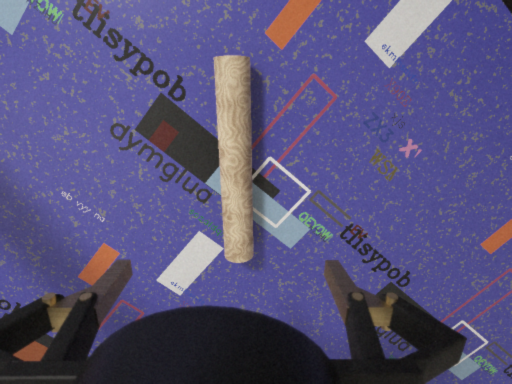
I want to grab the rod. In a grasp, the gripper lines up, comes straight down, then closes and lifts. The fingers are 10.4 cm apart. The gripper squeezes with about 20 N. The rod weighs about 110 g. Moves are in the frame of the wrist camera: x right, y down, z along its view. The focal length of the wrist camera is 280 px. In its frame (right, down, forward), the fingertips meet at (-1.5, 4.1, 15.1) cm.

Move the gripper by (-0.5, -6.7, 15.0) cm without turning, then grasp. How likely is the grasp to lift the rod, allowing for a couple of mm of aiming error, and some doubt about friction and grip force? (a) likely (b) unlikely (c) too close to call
c

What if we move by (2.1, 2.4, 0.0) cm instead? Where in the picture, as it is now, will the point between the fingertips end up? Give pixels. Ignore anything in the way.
(268, 311)

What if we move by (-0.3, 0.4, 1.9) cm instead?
(226, 265)
